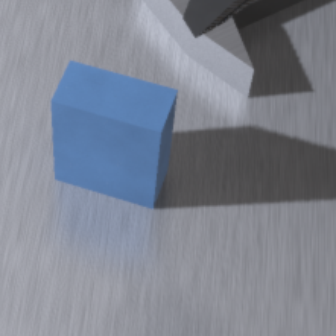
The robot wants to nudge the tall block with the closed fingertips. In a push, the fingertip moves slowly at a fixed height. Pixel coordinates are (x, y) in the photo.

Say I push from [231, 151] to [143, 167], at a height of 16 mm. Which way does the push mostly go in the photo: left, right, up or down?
left

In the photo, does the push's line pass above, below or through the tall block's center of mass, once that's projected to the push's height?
Below it

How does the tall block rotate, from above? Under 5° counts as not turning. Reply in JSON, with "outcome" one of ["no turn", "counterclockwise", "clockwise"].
{"outcome": "clockwise"}
